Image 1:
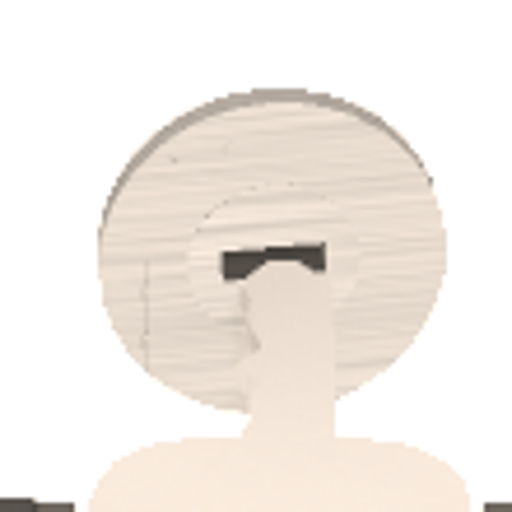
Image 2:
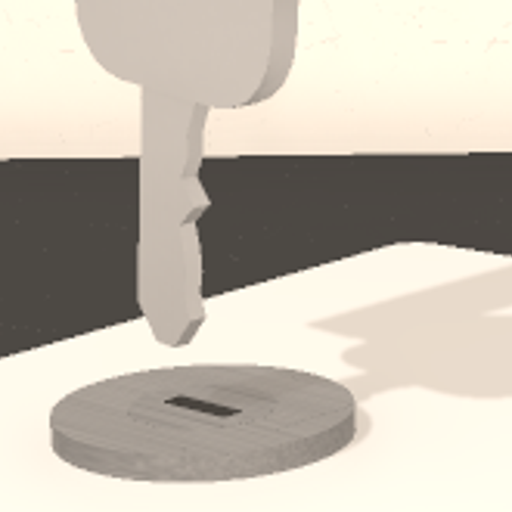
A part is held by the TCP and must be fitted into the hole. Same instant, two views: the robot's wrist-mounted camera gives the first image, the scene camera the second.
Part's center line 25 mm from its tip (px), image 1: [280, 486]
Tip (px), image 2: [173, 342]
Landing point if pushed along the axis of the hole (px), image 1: [273, 226]
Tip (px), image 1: [282, 272]
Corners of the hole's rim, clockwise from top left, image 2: [160, 402], [181, 395], [245, 411], [224, 418]
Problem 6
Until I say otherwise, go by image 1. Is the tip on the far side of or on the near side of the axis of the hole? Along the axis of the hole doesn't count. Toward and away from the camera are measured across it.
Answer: Near side
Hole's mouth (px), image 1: [274, 261]
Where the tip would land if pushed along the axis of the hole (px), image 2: [177, 414]
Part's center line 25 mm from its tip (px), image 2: [180, 53]
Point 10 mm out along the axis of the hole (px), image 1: [288, 335]
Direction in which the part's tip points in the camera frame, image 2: [-0.04, 0.90, 0.44]
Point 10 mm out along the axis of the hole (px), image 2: [196, 296]
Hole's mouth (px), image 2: [202, 406]
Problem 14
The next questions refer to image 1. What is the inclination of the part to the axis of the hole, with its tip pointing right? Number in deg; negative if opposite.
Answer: 6
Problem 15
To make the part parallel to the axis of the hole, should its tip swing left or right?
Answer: Left
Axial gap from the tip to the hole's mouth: 7 mm
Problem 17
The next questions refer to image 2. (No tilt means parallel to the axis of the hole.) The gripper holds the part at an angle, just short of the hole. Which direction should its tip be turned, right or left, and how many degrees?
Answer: Right, 4 degrees
